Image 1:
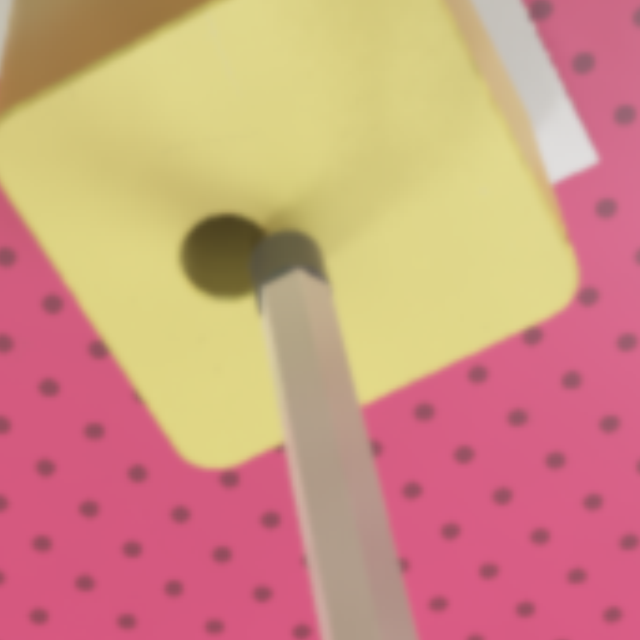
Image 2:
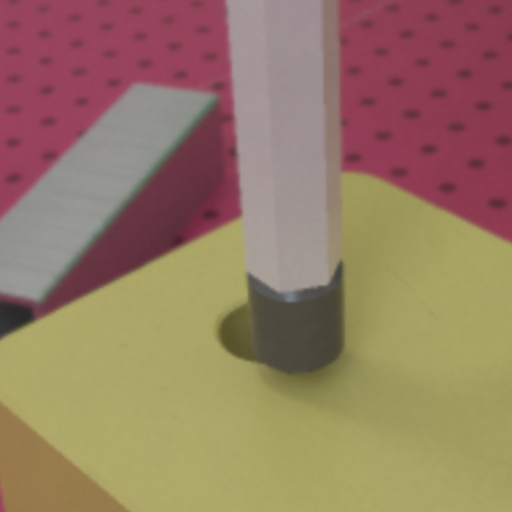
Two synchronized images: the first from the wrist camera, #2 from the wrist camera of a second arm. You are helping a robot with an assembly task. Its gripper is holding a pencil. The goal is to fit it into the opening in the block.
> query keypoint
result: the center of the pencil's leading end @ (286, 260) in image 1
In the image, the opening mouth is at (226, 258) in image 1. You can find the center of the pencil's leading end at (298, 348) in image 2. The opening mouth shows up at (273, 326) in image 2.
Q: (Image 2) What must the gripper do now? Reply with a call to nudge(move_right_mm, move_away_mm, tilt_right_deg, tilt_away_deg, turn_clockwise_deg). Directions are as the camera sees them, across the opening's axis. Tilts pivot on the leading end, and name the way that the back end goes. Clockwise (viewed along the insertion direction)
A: nudge(-2.6, 7.6, 1, 4, 0)
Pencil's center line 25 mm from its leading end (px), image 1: (307, 355)
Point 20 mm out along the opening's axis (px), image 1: (229, 329)
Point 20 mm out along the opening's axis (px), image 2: (267, 175)
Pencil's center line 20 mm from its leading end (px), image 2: (291, 198)
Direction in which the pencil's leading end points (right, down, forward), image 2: [0.10, 0.76, 0.64]
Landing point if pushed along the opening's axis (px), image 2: (298, 367)
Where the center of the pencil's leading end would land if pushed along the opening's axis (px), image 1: (285, 251)

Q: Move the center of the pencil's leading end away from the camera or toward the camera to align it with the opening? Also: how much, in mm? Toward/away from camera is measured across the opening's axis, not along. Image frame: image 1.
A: 0.4 mm away

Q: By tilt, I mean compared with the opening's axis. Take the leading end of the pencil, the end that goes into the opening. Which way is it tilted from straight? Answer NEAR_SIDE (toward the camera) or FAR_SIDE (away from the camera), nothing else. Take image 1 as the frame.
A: NEAR_SIDE

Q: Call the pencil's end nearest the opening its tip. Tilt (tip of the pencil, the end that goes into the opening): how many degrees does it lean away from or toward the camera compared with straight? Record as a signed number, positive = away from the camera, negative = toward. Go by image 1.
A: -1.7°
